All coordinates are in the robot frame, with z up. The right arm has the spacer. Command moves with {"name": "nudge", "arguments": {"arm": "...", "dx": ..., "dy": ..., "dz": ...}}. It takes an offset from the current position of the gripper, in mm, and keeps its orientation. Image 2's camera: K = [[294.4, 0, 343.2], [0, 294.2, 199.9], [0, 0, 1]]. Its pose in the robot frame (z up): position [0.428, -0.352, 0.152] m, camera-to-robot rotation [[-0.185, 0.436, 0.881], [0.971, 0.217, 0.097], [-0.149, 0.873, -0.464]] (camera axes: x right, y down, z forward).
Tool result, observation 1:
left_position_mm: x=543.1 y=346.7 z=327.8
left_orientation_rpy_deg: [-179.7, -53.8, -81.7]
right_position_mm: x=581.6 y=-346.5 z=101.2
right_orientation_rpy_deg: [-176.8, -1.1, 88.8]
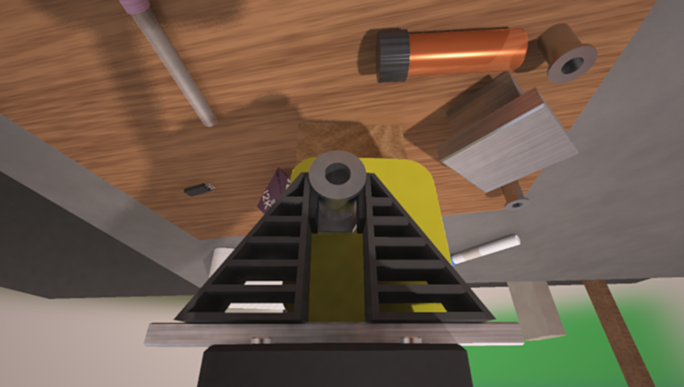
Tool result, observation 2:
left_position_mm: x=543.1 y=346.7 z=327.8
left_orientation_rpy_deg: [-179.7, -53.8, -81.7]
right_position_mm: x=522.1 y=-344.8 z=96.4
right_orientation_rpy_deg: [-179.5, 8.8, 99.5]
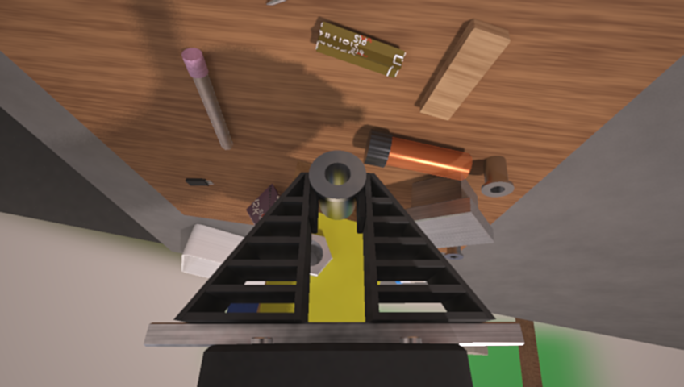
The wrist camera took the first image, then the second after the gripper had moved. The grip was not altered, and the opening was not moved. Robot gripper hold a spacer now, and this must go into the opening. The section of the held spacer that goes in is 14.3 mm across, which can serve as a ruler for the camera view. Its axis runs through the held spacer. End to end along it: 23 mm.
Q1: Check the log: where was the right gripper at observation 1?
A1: x=581.6 y=-346.5 z=101.2
